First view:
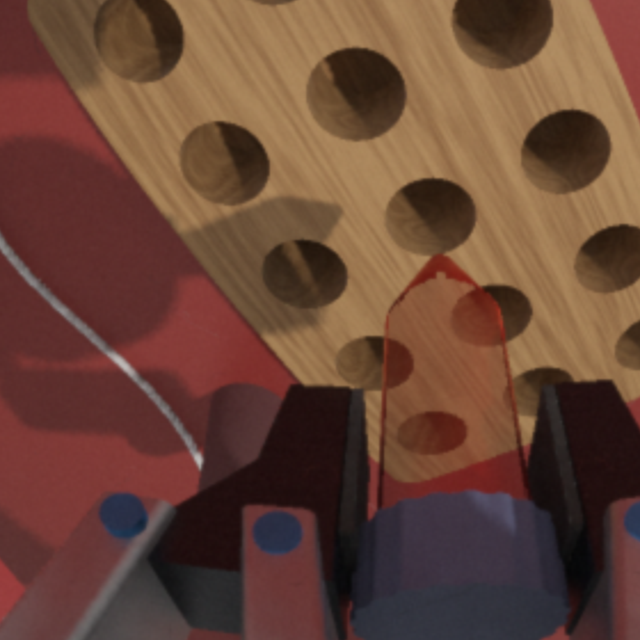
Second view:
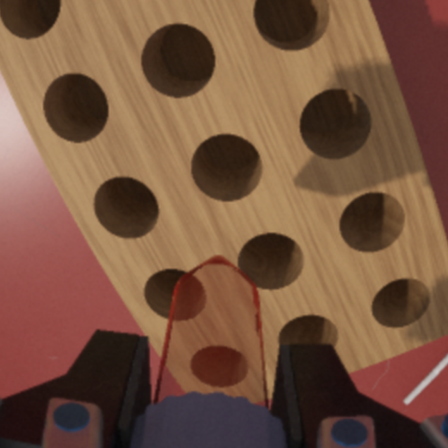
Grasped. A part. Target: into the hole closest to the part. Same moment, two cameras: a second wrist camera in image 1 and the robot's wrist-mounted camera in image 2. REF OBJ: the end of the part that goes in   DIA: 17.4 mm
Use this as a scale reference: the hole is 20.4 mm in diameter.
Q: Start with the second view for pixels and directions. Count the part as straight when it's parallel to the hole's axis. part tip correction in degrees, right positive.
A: 2
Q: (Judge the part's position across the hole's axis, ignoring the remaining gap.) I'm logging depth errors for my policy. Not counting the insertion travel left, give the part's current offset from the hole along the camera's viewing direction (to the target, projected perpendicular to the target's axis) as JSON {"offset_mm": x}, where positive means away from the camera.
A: {"offset_mm": 11.3}
